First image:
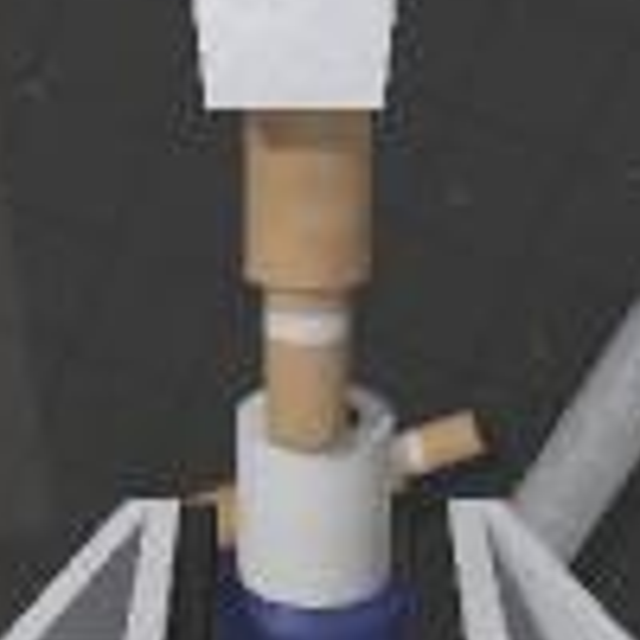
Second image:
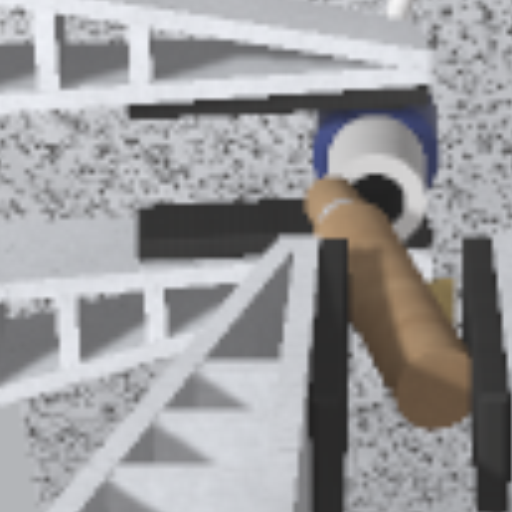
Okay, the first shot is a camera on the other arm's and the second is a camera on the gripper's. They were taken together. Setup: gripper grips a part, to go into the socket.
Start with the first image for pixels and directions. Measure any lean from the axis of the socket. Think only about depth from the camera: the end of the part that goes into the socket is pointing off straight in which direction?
Toward the camera
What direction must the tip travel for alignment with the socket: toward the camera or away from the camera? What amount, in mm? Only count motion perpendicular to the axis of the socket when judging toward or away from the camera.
away, 4 mm
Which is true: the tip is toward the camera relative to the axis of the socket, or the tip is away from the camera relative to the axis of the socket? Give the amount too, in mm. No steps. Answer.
toward, 4 mm
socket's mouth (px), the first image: [314, 416]
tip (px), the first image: [306, 437]
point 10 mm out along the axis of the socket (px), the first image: [315, 262]
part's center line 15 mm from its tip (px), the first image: [307, 181]
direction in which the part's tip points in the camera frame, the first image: [-0.01, 0.97, 0.24]
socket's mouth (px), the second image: [375, 201]
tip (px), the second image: [329, 199]
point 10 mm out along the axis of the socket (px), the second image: [375, 244]
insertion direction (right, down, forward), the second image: [0.00, -0.39, 0.92]
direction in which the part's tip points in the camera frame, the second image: [-0.23, -0.38, 0.90]
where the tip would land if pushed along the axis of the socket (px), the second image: [330, 196]
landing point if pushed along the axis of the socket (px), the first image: [306, 448]
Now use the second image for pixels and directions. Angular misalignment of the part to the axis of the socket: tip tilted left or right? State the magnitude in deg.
left, 13°
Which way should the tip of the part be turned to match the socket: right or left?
Right
